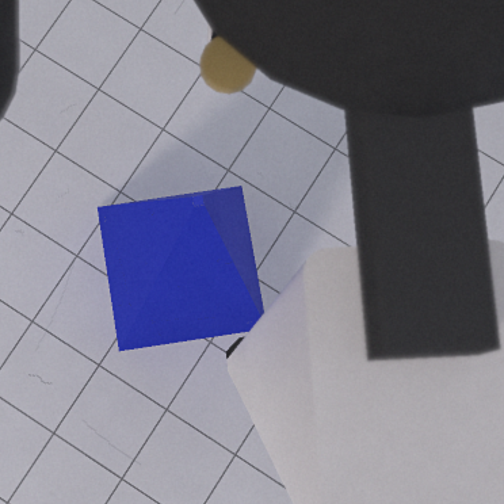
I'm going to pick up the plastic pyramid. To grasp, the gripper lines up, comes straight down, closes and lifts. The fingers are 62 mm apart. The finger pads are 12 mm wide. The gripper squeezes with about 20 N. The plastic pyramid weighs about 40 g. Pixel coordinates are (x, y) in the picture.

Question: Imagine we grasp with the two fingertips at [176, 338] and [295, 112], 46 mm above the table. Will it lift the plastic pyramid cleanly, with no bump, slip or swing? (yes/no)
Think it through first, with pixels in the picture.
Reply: Way in: clear.
The fingers overlap it by 18 mm from their tips.
They meet a corner or a slope.
That's too steep for friction to hold.
Answer: no
